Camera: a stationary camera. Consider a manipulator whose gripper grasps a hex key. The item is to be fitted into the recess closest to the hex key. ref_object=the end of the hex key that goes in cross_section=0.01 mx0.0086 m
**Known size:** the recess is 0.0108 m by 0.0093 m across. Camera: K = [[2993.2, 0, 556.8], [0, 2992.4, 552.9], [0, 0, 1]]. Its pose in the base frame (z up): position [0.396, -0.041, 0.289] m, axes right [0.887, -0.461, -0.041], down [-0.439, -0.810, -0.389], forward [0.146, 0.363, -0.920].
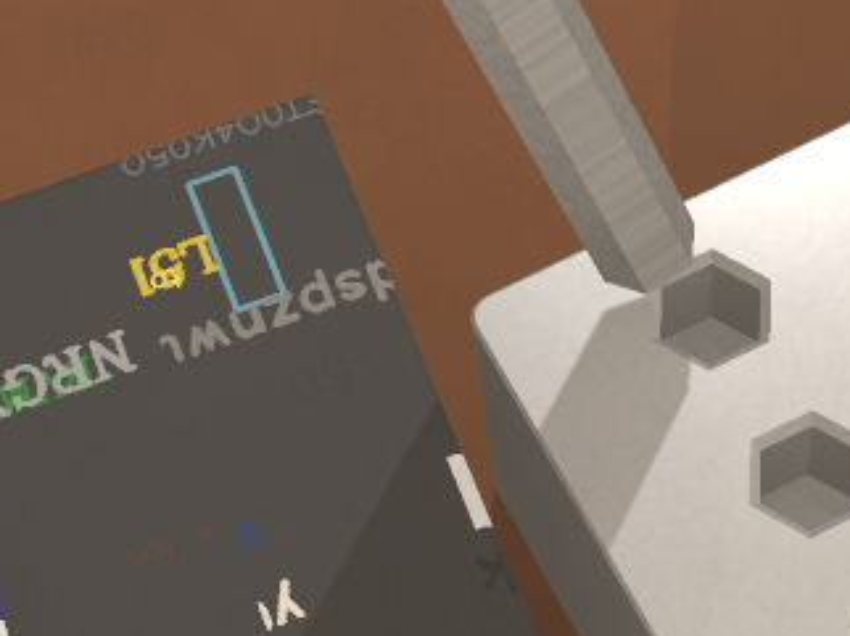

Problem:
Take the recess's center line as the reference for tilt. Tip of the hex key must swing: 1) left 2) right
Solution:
1

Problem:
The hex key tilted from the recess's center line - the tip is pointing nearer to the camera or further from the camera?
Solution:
nearer

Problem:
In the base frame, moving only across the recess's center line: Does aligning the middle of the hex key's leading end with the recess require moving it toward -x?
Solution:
no

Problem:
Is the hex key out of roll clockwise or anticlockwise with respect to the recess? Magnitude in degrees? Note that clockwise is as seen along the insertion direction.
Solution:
anticlockwise, 1°

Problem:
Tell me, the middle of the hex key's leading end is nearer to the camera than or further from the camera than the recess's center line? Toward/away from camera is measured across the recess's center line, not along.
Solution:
further

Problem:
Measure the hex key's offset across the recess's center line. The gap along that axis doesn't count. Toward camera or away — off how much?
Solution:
2.4 mm away from the camera.

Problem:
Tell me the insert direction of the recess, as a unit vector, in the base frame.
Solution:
[0.00, 0.00, -1.00]

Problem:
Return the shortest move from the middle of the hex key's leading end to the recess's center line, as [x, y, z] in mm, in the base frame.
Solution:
[3.7, -4.7, 0.0]

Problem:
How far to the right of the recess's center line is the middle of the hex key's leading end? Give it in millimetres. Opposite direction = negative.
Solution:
-5.5

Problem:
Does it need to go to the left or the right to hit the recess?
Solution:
right

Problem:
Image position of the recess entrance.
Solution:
(710, 309)

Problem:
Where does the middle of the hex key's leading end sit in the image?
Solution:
(651, 255)

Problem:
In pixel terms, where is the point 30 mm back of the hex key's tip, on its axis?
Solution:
(536, 46)

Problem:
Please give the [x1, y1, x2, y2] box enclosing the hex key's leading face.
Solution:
[612, 220, 689, 291]

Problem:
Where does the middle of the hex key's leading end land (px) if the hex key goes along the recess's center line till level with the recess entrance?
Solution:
(652, 287)

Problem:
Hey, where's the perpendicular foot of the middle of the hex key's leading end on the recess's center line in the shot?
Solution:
(710, 278)
